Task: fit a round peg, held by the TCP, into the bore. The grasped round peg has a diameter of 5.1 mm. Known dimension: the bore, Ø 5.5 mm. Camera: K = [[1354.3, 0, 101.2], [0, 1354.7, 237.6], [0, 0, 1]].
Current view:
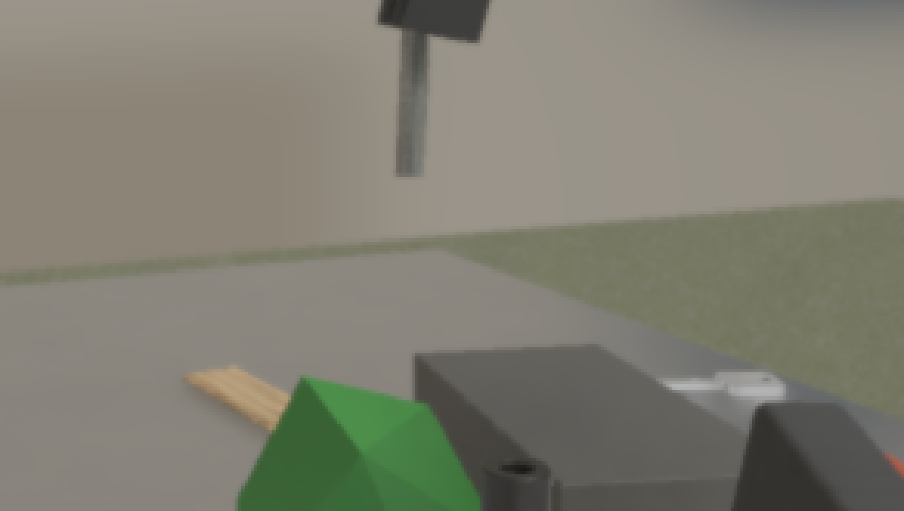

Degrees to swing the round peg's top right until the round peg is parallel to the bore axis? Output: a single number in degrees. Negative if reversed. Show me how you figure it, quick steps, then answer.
Leading end at [409, 175]
20 mm back along its center line: [415, 62]
If it were straight, that would be at [410, 62]
The difference has a component of 4.4 px right
At about 5.8 px/mm, that's 4.4 / 5.8 = 0.8 mm
Its top leans asin(0.8 / 20) = 2° that way, so its leading end points left
So: -2
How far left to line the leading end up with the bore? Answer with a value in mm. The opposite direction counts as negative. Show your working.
Leading end at [409, 175], bore at [516, 466]
Gap along the axis ≈ 44.8 mm
Pushed straight in, it lands at [407, 413]
Its miss has a component of 109.5 px left
Scale that way ≈ 5.91 px/mm
Offset = 109.5 / 5.91 = 18.5 mm
So: -18.5
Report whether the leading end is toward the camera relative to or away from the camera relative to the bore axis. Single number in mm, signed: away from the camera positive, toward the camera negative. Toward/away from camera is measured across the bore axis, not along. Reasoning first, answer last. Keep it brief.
Leading end at [409, 175], bore at [516, 466]
Gap along the axis ≈ 44.8 mm
Pushed straight in, it lands at [407, 413]
Its miss has a component of 46.6 px away from the camera
Scale that way ≈ 1.86 px/mm
Offset = 46.6 / 1.86 = 25.1 mm
So: +25.1
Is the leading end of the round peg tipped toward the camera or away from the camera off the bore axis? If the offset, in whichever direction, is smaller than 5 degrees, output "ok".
ok
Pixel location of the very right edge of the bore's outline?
[533, 467]
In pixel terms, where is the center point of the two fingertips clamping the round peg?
[425, 33]
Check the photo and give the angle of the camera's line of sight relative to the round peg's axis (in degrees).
82
